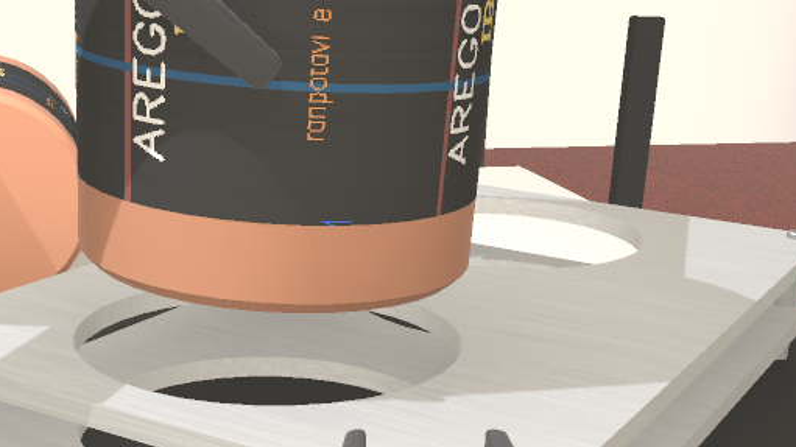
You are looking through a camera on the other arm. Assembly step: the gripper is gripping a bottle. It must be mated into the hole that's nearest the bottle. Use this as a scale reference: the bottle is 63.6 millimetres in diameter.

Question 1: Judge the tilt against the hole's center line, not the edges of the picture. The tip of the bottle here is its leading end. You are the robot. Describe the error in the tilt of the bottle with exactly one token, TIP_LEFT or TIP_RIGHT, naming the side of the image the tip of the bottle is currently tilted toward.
TIP_LEFT

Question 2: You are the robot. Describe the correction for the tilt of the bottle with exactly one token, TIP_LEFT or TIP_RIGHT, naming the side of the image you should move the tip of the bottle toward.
TIP_RIGHT

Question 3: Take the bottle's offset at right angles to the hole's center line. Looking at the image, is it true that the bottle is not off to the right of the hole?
No
